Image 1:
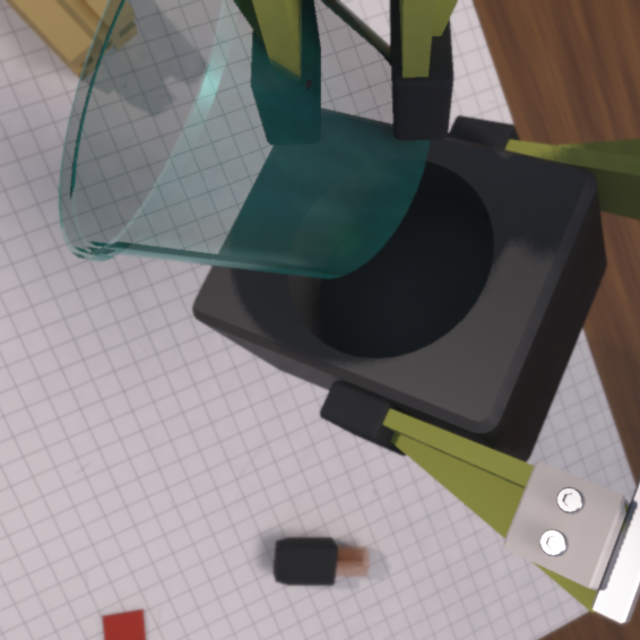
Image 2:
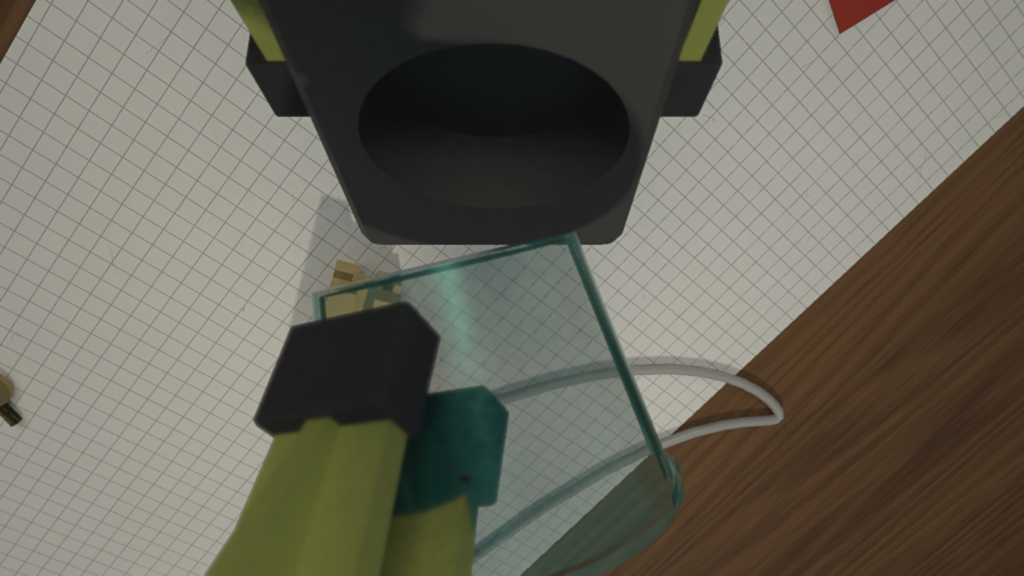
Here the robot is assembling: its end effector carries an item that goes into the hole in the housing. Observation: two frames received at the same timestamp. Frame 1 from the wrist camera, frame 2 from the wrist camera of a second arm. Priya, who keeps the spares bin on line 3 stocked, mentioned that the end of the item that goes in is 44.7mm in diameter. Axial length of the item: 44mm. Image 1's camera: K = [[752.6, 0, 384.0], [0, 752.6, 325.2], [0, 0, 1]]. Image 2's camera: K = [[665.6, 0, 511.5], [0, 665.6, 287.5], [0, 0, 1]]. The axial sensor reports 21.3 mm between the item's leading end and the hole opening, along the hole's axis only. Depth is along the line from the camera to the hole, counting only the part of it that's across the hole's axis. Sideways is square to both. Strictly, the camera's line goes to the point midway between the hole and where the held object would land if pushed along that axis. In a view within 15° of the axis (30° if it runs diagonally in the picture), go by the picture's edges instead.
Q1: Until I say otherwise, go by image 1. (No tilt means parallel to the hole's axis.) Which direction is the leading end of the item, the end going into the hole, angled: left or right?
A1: right
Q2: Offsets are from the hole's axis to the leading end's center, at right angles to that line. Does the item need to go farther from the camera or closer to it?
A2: Closer to the camera, by 7.9 mm.
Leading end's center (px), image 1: (350,167)
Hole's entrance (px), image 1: (386,254)
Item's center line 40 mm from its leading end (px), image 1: (158,82)
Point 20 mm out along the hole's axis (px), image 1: (354,212)
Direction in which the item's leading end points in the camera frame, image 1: [0.75, 0.21, 0.62]
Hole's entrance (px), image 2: (494,140)
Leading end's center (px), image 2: (445,261)
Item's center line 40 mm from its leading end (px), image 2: (499,486)
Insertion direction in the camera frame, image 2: [0.00, -0.92, 0.39]
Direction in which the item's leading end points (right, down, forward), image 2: [-0.23, -0.97, -0.08]
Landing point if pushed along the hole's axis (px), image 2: (450,154)
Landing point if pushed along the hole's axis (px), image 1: (385,217)
